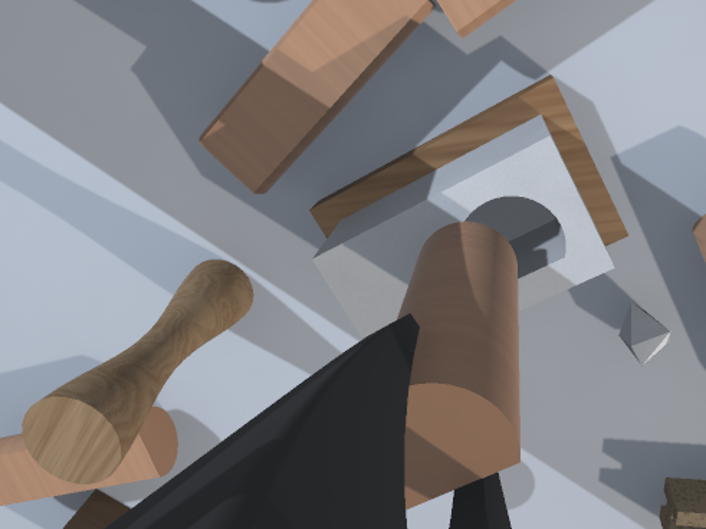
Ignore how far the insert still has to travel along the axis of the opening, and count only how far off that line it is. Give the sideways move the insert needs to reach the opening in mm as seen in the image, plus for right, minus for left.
+12 mm
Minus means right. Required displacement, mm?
-12 mm
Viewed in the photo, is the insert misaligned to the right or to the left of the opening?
Left
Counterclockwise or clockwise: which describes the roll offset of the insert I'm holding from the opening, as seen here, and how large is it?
Counterclockwise, 3°.
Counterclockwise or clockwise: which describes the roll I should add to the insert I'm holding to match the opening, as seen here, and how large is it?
Clockwise, 3°.
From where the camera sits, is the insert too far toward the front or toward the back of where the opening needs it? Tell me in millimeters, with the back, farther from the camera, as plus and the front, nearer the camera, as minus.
+6 mm
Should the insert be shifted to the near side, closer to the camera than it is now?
Yes
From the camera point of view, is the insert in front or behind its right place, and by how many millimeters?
Behind, 6 mm
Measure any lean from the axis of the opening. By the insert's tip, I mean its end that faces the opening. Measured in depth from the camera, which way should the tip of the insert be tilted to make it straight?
Away from the camera
